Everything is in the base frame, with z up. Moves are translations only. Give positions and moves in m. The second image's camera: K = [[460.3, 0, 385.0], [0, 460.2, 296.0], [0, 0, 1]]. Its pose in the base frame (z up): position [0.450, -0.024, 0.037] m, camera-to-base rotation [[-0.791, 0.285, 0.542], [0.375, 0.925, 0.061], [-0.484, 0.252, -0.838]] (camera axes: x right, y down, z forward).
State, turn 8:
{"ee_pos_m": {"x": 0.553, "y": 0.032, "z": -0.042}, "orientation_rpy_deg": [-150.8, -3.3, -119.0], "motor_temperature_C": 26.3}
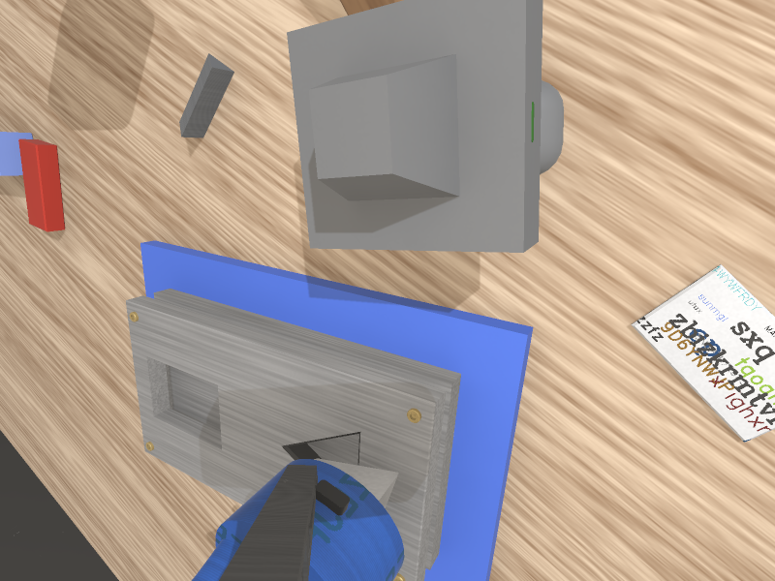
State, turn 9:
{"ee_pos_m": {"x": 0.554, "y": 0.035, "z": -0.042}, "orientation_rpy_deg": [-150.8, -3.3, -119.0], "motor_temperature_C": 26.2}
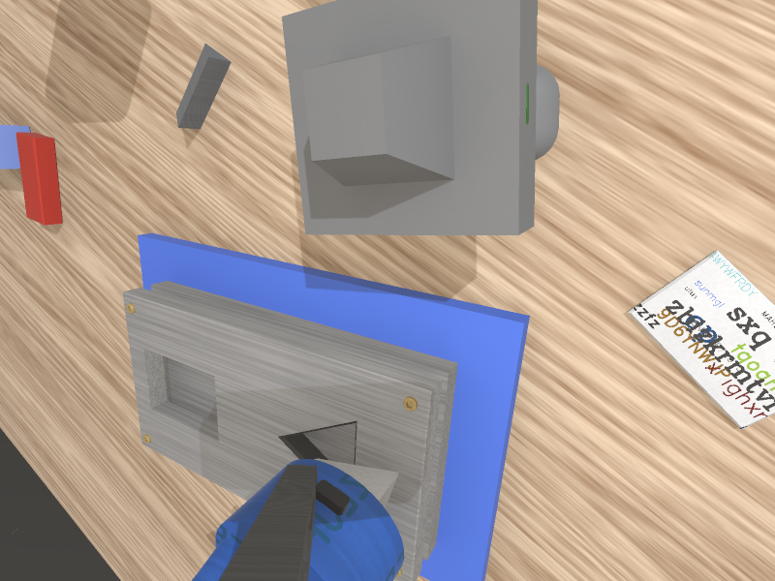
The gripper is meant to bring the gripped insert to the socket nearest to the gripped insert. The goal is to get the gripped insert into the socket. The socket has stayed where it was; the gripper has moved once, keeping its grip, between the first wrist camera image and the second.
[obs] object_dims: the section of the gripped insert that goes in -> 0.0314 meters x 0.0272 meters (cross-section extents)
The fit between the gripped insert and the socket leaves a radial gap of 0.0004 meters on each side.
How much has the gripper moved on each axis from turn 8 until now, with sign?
{"x": 0.001, "y": 0.003, "z": 0.000}
